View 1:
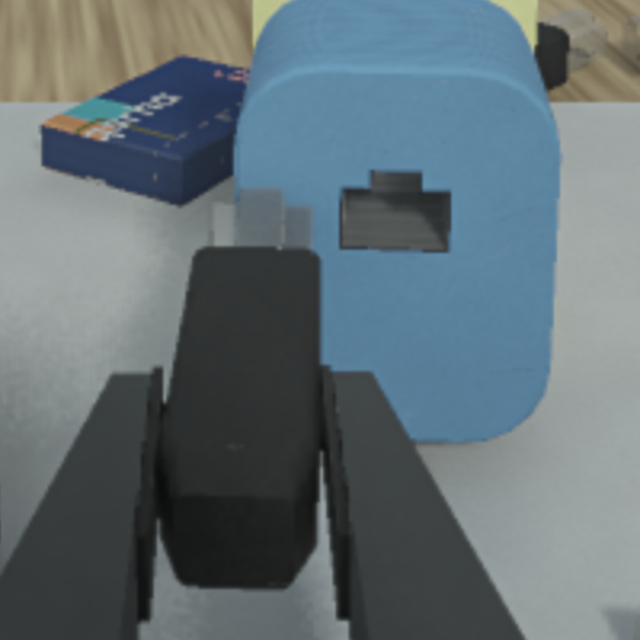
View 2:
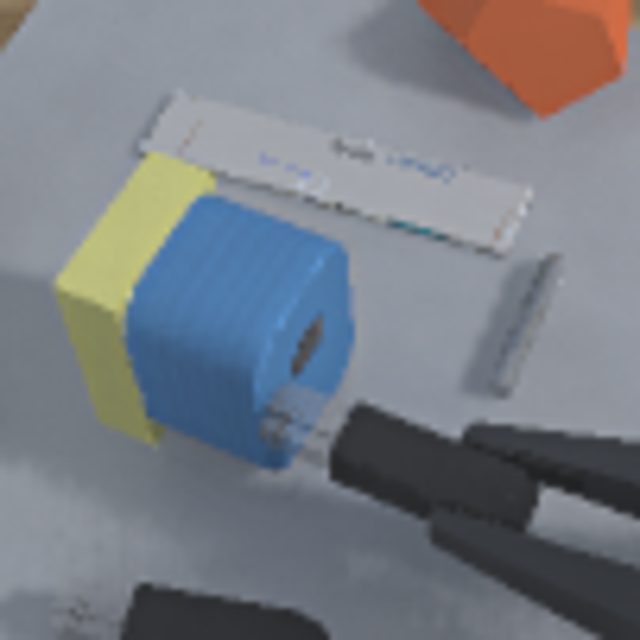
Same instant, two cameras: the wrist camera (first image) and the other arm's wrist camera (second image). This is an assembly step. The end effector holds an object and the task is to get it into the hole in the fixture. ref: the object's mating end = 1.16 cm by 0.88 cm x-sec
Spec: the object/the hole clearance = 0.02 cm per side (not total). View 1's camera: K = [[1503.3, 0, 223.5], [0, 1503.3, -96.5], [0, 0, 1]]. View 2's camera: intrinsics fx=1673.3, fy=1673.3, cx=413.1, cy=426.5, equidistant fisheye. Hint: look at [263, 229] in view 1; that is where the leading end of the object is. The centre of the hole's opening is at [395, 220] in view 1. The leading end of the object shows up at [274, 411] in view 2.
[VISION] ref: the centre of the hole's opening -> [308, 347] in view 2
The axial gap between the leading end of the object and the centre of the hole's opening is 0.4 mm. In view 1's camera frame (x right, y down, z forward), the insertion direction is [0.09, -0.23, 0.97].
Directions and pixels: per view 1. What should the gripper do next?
Swing the object's rear end 2° closer to the camera, pivoting on its tip. Shift the object 15.1 mm right and 2.3 mm closer to the camera. Then push it straight in.
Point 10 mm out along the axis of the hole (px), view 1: [396, 259]
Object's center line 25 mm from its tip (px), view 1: [252, 348]
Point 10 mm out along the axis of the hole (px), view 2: [353, 365]
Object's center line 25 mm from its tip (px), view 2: [390, 459]
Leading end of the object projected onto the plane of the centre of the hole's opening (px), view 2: [272, 410]
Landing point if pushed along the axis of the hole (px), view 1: [263, 228]

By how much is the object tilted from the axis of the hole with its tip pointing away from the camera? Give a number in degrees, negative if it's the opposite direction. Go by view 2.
-2
